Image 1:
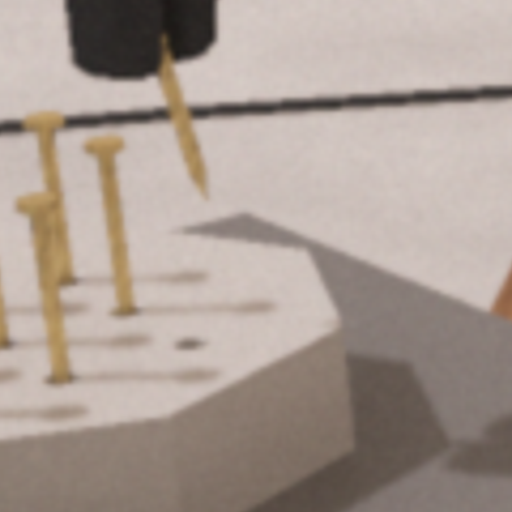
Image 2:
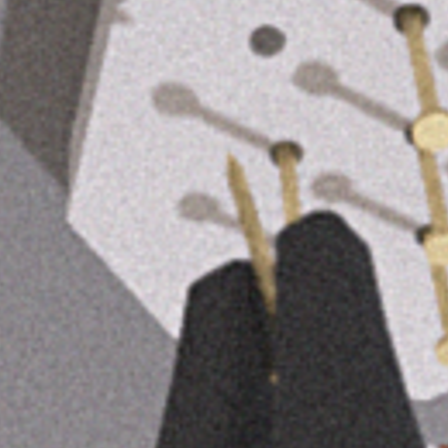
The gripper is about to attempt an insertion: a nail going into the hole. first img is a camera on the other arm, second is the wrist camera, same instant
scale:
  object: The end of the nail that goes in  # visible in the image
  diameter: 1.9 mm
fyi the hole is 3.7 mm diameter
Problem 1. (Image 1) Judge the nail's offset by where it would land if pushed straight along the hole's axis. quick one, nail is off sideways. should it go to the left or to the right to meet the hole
to the left

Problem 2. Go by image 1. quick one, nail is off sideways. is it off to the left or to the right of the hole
to the right

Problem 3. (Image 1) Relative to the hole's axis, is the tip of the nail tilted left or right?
right

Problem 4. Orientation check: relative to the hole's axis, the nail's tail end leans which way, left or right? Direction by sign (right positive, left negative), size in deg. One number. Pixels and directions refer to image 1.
-11

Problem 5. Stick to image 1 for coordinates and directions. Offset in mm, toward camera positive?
-4.2 mm

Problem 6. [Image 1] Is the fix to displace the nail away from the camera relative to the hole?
No
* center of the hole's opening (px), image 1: (191, 343)
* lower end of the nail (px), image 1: (206, 199)
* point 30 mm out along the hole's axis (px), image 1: (153, 45)
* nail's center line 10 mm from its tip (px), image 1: (175, 103)
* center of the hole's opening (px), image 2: (266, 41)
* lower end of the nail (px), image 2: (228, 151)
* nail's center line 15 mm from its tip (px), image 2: (264, 267)
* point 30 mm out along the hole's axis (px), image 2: (289, 243)
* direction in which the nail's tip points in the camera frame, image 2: [-0.23, -0.73, 0.64]
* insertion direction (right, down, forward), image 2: [-0.07, -0.68, 0.73]
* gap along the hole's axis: 13.2 mm
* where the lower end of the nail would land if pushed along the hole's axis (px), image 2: (222, 68)
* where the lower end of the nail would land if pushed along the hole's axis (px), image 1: (222, 326)
